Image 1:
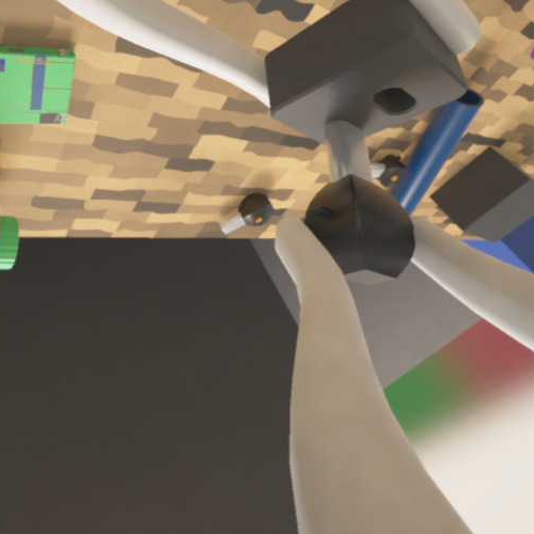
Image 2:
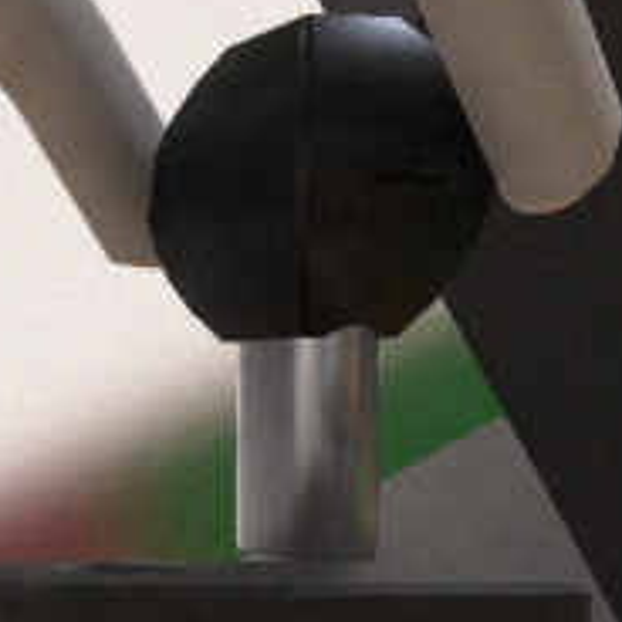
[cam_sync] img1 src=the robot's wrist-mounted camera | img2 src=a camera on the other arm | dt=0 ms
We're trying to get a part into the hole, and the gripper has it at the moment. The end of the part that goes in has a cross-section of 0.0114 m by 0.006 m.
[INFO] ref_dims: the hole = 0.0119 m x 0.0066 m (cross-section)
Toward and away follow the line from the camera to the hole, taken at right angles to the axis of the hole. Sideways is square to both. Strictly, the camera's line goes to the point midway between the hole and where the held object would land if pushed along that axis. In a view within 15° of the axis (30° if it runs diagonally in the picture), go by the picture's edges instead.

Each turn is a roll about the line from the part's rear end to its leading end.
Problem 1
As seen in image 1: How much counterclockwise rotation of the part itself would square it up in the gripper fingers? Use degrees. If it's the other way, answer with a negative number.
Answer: +32
